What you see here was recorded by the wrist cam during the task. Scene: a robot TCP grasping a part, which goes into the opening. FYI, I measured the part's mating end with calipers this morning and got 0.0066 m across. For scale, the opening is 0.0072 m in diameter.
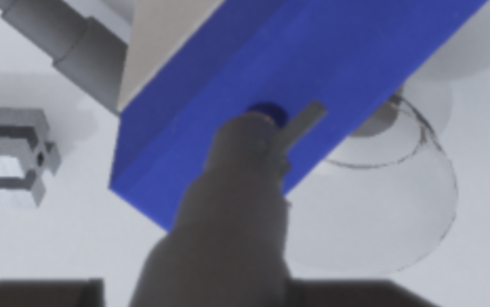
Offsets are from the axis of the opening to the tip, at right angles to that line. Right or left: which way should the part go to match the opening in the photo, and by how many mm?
Right, 2 mm
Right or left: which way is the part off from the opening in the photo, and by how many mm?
Left, 2 mm
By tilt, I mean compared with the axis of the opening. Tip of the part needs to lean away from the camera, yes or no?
No
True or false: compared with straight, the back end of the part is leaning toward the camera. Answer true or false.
true
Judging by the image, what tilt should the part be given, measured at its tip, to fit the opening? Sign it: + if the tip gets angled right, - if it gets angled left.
-7°
